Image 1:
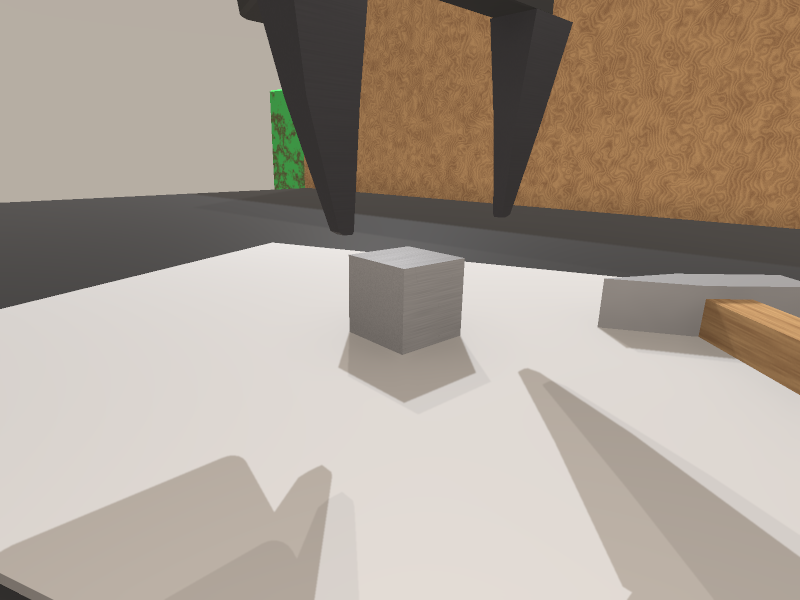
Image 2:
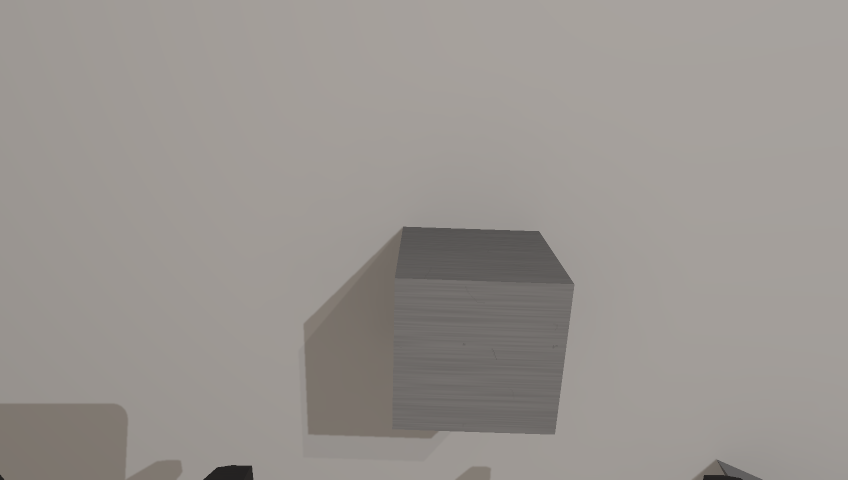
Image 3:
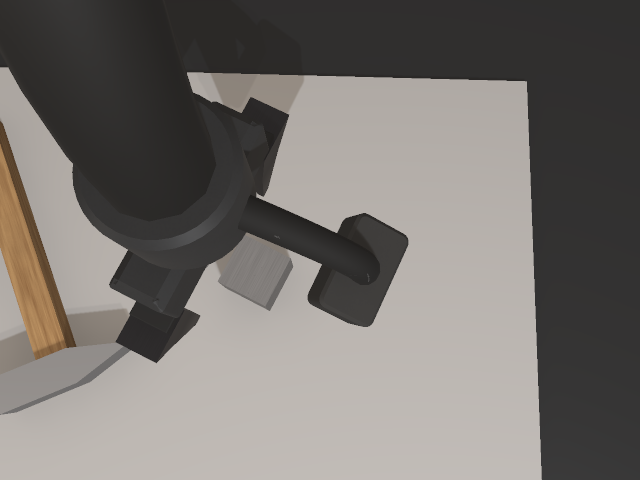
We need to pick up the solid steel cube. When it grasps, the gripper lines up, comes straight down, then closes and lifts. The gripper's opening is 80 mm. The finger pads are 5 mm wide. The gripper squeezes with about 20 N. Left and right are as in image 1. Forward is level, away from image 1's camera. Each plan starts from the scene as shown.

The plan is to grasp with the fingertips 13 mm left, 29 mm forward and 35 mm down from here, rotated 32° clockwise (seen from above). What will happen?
It slips out as the fingers close.

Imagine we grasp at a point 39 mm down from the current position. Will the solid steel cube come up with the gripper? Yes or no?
Yes

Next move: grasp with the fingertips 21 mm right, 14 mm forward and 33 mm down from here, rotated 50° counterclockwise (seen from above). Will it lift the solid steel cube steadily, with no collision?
No.
